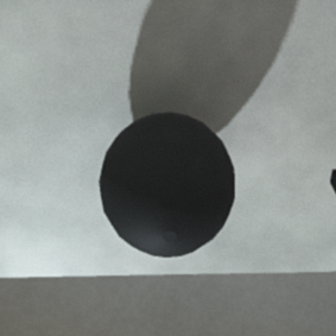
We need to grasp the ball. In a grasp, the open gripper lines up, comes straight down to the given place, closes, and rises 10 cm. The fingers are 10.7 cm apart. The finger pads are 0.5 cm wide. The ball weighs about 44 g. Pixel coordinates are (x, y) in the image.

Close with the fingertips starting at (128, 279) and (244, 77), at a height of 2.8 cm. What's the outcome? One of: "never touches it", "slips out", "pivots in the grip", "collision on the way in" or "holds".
holds
